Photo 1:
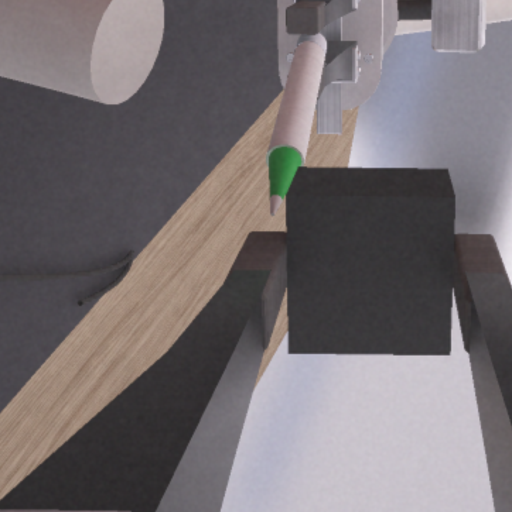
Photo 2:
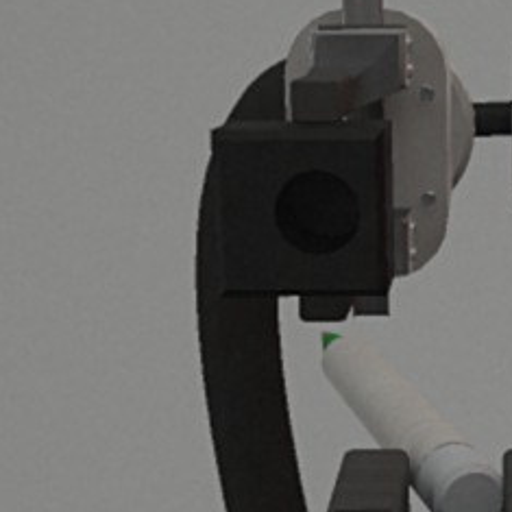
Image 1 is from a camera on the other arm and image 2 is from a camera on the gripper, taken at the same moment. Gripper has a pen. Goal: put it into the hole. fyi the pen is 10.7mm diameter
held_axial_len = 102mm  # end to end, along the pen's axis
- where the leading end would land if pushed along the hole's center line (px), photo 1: [271, 217]
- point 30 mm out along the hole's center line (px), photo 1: [376, 187]
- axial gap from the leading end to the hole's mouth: 2 mm
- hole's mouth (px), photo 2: [317, 212]
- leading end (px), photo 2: [323, 333]
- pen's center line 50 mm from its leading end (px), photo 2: [380, 397]
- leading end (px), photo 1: [272, 214]
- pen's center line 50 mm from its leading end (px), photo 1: [295, 115]
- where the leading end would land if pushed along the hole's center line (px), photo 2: [324, 330]
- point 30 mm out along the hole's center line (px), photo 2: [297, 237]
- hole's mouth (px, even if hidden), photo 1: [374, 221]

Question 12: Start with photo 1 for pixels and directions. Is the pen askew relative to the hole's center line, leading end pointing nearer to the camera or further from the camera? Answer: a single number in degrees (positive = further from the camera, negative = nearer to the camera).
18

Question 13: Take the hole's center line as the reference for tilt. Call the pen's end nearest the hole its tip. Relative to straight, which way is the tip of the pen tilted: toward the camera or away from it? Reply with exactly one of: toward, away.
away

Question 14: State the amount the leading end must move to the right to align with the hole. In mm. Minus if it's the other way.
25

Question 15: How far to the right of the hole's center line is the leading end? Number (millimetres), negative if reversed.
-25

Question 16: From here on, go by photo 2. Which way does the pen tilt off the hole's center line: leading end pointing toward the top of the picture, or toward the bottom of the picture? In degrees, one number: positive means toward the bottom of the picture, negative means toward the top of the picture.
1

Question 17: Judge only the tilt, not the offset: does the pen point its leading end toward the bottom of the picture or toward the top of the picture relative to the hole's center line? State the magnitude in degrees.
down, 1°
